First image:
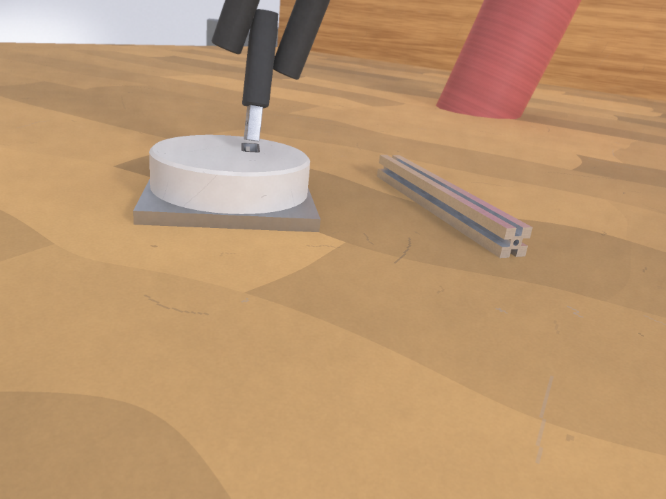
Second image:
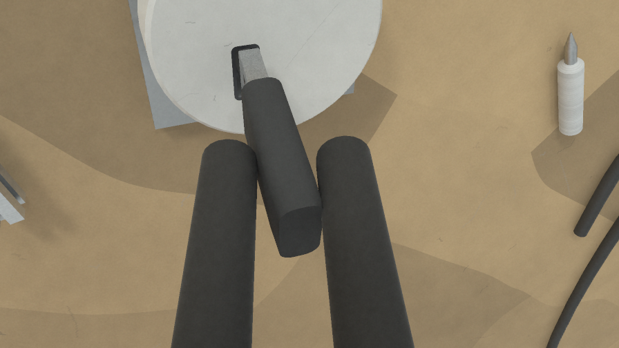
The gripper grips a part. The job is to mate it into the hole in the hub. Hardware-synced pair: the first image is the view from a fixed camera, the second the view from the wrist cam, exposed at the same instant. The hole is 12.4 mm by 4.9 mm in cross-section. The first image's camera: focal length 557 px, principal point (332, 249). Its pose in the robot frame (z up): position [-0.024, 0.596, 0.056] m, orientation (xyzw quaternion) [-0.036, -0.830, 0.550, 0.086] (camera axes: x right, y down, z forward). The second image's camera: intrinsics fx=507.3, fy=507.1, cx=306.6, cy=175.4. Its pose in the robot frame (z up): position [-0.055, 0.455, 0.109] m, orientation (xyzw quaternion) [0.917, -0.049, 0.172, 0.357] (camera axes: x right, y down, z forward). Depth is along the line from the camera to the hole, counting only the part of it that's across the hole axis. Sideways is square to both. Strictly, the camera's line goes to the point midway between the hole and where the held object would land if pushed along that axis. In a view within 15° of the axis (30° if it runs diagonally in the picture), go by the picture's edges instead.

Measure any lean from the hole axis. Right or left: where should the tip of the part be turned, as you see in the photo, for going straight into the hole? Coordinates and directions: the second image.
left
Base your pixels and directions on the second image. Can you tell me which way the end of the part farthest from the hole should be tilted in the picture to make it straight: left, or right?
Right
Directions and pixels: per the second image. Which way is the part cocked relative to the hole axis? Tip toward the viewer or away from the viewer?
toward
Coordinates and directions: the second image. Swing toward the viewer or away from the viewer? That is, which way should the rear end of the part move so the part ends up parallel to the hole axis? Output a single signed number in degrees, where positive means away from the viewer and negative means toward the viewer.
-10
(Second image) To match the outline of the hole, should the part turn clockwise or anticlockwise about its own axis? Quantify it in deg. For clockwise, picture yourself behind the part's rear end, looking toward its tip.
clockwise, 3°
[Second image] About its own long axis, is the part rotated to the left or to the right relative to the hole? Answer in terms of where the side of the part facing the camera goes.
left
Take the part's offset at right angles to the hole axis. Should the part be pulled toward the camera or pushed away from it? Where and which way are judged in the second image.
pushed
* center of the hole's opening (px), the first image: (250, 147)
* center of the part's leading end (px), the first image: (251, 140)
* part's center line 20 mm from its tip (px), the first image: (257, 82)
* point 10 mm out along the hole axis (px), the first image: (251, 119)
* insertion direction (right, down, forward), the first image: [-0.10, 0.92, 0.38]
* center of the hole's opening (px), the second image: (246, 73)
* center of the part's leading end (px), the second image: (249, 69)
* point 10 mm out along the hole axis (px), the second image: (259, 96)
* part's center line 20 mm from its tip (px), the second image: (270, 137)
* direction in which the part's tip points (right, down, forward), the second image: [-0.27, -0.79, 0.54]
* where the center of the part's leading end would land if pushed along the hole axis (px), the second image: (245, 62)
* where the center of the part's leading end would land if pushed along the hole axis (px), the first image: (250, 149)
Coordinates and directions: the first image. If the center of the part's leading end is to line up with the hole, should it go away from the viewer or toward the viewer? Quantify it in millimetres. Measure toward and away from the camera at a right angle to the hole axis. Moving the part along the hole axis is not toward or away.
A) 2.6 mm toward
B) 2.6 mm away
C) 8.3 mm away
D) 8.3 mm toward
B
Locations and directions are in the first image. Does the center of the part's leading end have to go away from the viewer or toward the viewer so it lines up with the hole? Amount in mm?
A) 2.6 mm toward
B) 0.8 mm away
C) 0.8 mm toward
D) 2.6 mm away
D
